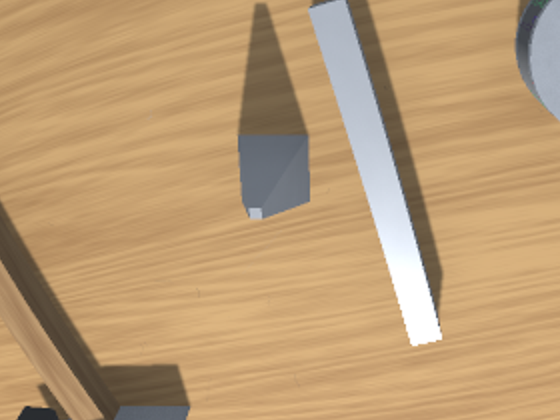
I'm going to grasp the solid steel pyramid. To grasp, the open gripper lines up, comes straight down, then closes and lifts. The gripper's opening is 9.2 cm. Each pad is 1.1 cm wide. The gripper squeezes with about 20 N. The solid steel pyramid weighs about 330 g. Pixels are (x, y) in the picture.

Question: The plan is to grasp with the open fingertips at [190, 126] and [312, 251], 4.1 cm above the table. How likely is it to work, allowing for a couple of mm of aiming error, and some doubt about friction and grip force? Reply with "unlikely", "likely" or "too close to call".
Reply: too close to call
